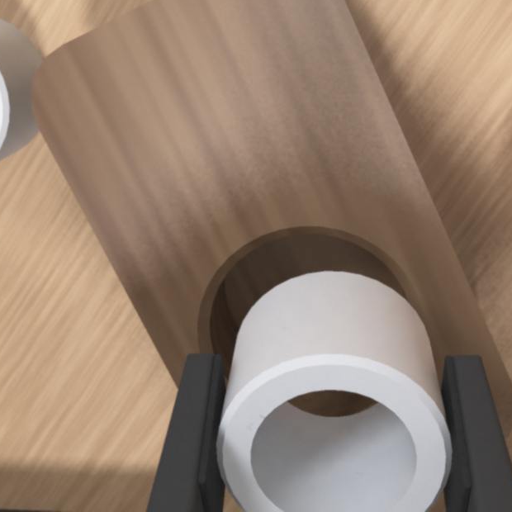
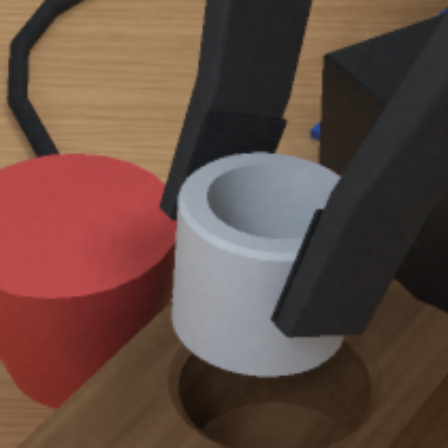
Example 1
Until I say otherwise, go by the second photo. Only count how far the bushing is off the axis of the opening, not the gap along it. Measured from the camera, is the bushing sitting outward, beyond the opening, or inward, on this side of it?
Outward
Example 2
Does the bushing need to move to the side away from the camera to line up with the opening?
No
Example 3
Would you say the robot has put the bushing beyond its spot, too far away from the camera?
Yes
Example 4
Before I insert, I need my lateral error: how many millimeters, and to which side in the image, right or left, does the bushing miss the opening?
3 mm, left
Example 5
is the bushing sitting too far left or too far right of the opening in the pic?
too far left
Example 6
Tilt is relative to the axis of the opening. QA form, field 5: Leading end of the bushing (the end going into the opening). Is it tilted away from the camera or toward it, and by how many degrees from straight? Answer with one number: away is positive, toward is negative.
-3°
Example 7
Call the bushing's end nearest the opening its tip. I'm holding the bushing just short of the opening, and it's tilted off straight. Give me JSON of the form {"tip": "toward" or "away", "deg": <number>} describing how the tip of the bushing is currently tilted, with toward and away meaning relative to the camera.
{"tip": "toward", "deg": 3}
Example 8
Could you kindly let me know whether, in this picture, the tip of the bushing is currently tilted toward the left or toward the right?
The tip is tilted toward the left.
